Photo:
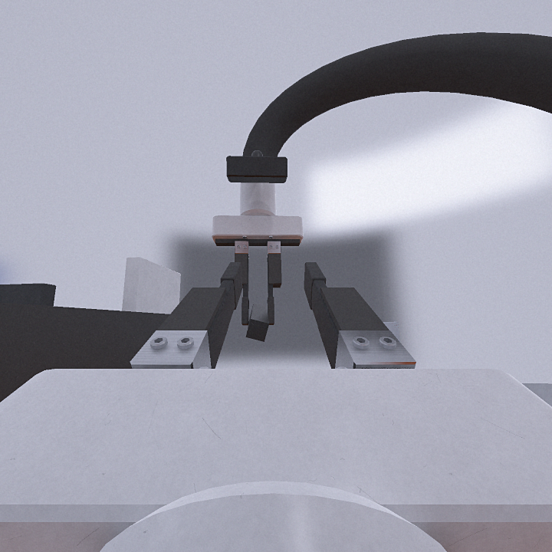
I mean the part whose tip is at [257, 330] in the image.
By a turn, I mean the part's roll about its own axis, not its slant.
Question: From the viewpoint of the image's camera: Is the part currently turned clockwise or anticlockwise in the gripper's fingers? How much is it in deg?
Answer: clockwise, 16°
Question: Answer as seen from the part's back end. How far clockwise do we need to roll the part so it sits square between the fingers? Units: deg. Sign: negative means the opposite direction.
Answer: 16
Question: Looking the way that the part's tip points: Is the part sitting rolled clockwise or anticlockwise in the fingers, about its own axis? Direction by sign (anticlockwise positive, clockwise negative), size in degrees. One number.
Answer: 16
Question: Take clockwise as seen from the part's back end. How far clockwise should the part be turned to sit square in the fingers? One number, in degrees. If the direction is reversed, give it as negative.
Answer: 16
